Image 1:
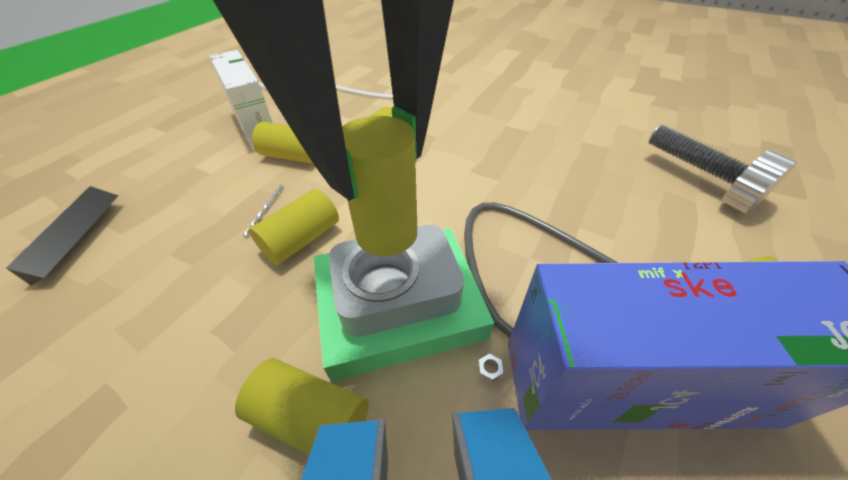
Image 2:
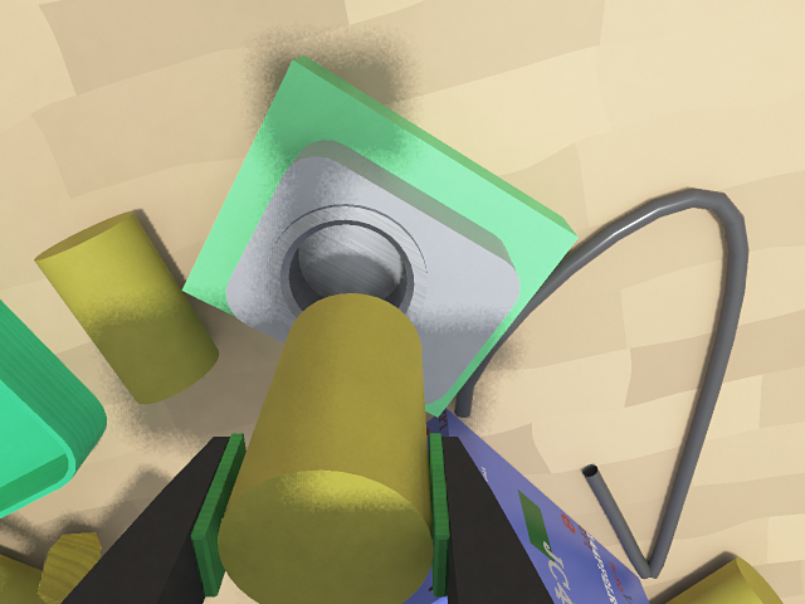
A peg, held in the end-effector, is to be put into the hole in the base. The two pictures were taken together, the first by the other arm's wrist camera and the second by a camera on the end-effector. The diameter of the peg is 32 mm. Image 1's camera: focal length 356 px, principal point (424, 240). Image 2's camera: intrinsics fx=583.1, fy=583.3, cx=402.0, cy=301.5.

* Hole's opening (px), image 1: (380, 267)
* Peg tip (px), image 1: (386, 232)
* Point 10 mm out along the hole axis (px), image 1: (378, 256)
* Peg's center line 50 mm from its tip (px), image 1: (376, 149)
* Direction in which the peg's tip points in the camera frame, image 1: [0.01, 0.67, 0.74]
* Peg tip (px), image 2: (354, 354)
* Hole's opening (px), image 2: (347, 283)
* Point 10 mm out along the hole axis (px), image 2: (344, 299)
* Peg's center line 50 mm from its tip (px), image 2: (330, 520)
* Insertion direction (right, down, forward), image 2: [0.00, -0.45, 0.90]
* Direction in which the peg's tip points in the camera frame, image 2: [0.00, -0.44, 0.90]
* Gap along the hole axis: 30 mm
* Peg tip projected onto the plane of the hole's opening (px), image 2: (362, 299)
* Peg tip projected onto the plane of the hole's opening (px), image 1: (391, 267)
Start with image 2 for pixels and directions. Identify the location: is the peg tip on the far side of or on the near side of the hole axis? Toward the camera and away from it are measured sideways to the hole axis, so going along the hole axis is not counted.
Far side
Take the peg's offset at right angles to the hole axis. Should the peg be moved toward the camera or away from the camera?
toward the camera
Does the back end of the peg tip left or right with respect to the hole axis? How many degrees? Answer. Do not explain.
Right, 0.1 deg
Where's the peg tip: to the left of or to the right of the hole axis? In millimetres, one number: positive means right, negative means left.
5
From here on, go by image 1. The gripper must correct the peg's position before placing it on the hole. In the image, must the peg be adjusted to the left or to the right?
To the left
